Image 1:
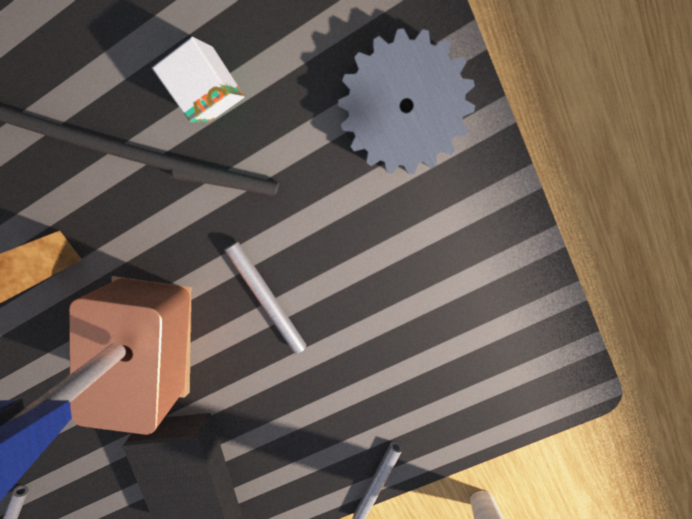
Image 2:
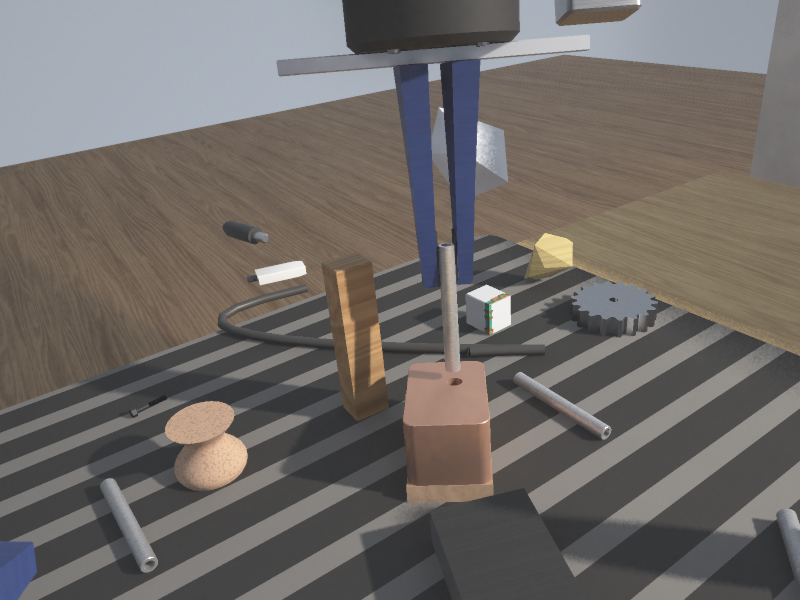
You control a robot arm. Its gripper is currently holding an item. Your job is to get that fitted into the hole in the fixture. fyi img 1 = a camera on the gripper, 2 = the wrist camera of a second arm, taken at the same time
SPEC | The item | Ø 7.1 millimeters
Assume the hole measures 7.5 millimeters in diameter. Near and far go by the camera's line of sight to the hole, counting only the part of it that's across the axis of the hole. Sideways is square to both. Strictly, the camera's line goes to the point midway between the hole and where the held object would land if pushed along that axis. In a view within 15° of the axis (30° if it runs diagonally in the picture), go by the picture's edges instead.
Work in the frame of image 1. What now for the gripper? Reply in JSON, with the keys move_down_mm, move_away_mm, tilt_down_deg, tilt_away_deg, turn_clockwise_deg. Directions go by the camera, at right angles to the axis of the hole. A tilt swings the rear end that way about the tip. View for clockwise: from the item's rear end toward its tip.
{"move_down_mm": 2.8, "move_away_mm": 2.3, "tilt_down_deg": 0, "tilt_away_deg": 0, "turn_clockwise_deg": 0}
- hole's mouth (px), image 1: x=124, y=353
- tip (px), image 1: x=116, y=350
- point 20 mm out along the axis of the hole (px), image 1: x=94, y=378
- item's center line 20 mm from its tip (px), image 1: x=84, y=376
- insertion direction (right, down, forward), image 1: [0.00, -0.23, 0.97]
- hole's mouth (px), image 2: x=454, y=381
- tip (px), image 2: x=452, y=368
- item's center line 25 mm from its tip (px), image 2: x=450, y=320
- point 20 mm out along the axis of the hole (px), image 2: x=452, y=342
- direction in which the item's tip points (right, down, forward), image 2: [0.08, 0.93, 0.36]
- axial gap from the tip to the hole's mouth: 4.9 mm
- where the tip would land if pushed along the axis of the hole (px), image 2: x=453, y=378
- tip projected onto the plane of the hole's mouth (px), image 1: x=123, y=345
